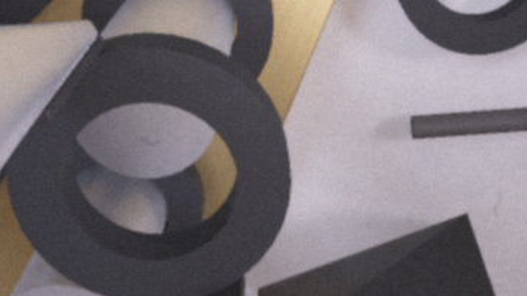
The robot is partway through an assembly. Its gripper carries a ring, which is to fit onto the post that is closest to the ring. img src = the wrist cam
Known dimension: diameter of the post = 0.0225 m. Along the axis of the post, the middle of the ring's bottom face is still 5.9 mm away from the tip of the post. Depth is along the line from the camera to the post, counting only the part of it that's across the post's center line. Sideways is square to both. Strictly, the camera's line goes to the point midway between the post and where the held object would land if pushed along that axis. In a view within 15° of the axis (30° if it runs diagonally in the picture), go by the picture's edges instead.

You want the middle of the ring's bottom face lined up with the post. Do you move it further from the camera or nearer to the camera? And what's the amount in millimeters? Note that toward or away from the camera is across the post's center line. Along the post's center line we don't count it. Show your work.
Leading end at [155, 161], post at [142, 109]
Gap along the axis ≈ 5.9 mm
Pushed straight on, it lands at [160, 146]
Its miss has a component of 28.3 px further from the camera
Scale that way ≈ 6.15 px/mm
Offset = 28.3 / 6.15 = 4.6 mm
Answer: Nearer, 4.6 mm
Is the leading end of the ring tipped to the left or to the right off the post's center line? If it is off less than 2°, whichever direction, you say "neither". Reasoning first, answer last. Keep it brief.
Leading end at [155, 161]
10 mm back along its center line: [149, 191]
If it were straight, that would be at [145, 190]
The difference has a component of 3.6 px to the right
At about 7.5 px/mm, that's 3.6 / 7.5 = 0.5 mm
Its rear end leans asin(0.5 / 10) = 3° that way, so its leading end points to the left
Answer: Left
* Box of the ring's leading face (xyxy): [20, 31, 288, 275]
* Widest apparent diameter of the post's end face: 153 px
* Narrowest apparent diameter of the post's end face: 140 px
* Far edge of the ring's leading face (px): [113, 268]
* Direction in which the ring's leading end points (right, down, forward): [-0.05, -0.41, 0.91]
